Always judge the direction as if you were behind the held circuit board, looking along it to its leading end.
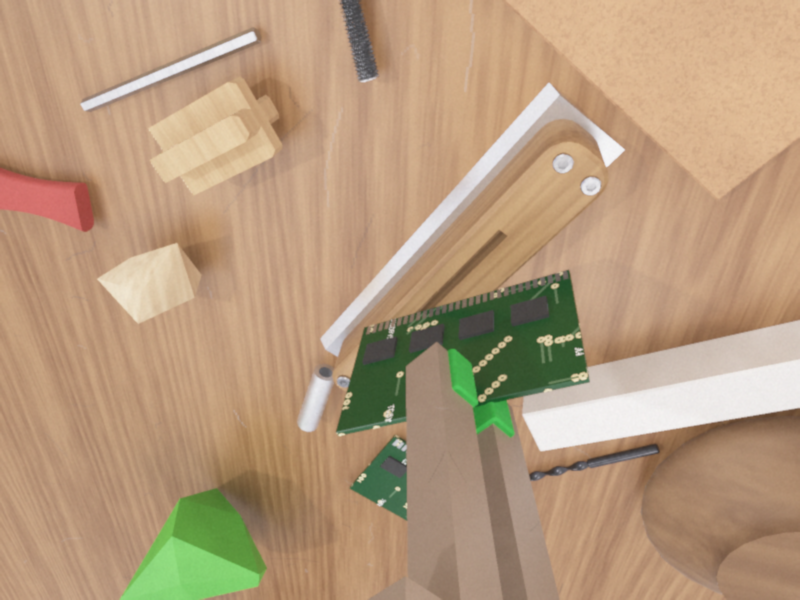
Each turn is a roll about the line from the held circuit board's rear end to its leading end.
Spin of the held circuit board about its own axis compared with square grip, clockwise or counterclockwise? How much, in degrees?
20° clockwise
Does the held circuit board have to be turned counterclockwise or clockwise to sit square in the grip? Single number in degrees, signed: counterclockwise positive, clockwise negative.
20
